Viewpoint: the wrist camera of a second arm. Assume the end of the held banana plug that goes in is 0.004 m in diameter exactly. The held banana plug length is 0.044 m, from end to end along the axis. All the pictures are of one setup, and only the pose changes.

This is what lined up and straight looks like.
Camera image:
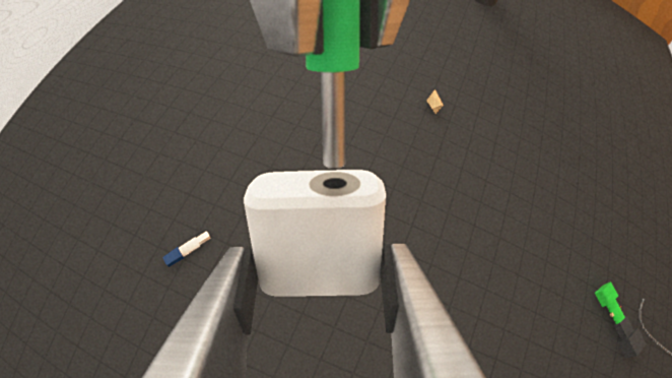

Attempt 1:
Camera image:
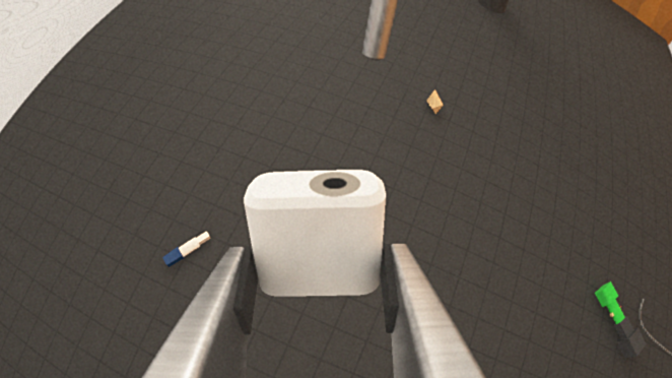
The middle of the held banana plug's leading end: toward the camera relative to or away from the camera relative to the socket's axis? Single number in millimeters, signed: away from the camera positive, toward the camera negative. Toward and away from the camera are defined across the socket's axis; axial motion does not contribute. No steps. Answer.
4.1
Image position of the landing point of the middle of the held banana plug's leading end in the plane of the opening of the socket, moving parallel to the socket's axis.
(370, 173)
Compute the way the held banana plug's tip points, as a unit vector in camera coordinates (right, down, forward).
[-0.13, 0.58, 0.80]
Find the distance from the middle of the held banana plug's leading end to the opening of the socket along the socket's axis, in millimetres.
22.6 mm

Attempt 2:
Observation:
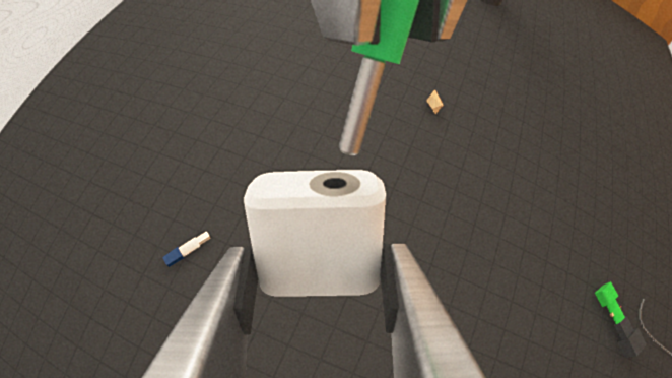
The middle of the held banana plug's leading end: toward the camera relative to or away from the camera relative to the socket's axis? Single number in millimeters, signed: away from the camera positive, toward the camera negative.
2.0
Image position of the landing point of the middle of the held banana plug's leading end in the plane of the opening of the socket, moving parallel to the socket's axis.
(348, 178)
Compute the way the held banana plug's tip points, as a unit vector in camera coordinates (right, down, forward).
[-0.24, 0.79, 0.56]
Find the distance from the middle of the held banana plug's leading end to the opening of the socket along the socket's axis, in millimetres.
5.3 mm

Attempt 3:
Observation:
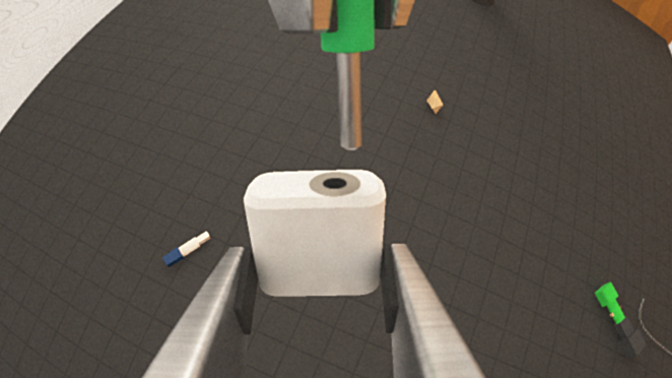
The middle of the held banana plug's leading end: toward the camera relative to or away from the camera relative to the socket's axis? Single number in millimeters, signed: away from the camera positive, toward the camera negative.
1.7
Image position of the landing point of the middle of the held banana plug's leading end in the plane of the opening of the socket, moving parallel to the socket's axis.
(351, 179)
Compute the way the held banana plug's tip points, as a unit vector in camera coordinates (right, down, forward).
[0.04, 0.73, 0.68]
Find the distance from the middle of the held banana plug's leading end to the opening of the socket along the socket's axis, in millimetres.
6.6 mm

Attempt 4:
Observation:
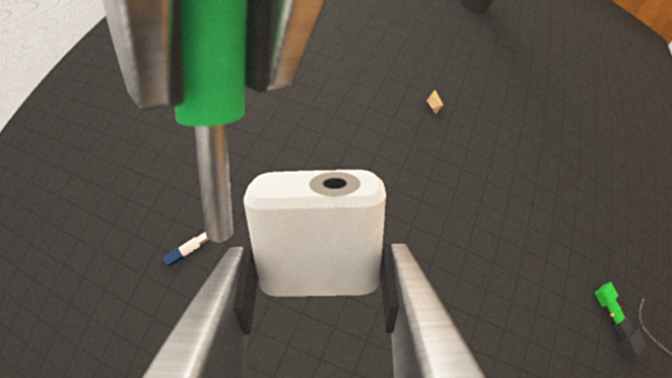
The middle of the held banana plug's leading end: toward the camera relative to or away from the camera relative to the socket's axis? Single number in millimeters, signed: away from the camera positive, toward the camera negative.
-16.3
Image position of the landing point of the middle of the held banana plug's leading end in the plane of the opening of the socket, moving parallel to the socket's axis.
(223, 250)
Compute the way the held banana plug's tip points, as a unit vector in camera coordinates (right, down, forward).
[-0.10, 0.75, 0.65]
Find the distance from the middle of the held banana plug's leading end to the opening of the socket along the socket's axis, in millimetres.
2.5 mm

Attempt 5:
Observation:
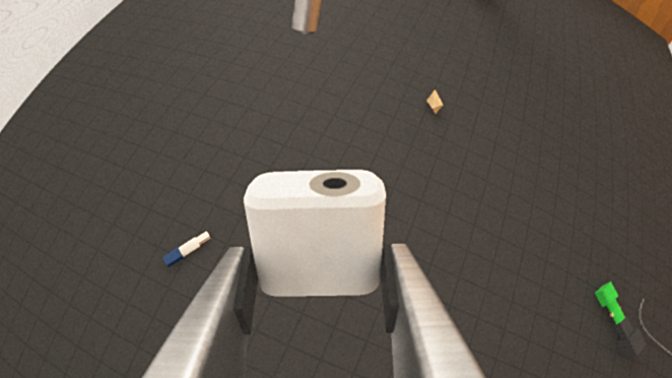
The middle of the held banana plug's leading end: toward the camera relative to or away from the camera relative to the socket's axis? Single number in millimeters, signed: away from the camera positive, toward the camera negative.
-0.6
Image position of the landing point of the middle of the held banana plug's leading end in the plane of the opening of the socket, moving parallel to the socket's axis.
(311, 185)
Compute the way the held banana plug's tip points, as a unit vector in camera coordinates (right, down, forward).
[-0.17, 0.66, 0.73]
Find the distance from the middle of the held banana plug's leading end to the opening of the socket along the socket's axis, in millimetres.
27.6 mm

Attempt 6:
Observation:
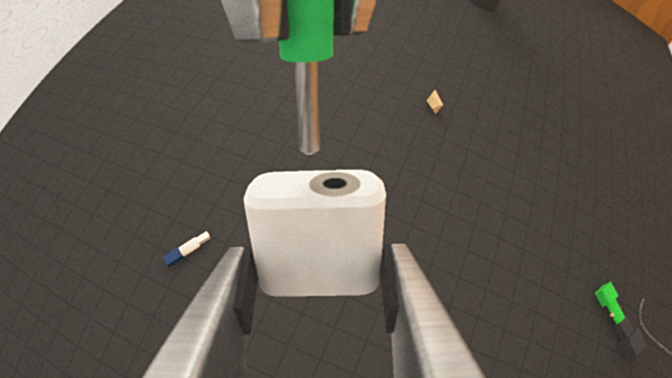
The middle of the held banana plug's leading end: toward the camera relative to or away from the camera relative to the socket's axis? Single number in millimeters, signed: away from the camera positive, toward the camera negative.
2.4
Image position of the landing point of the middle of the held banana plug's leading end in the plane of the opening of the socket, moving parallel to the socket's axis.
(311, 178)
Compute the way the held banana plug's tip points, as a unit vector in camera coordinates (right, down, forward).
[-0.01, 0.67, 0.74]
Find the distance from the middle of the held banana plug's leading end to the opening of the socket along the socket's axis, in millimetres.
5.8 mm

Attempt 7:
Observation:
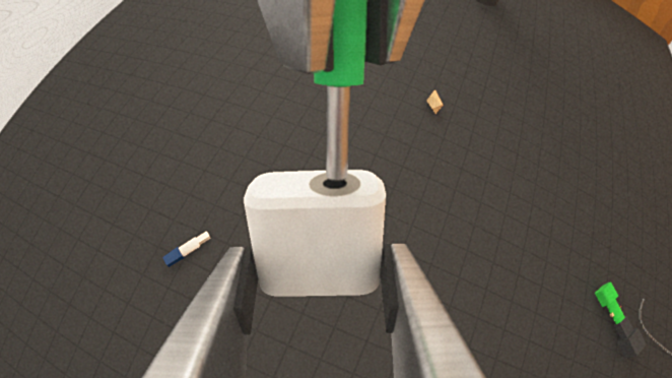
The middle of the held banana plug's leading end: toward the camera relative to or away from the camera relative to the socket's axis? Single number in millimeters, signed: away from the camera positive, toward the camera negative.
1.3
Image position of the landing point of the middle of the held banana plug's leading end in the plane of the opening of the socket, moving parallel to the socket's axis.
(336, 180)
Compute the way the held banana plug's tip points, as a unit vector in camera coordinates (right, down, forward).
[-0.02, 0.81, 0.59]
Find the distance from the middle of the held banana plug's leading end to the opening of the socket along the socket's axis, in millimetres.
0.3 mm
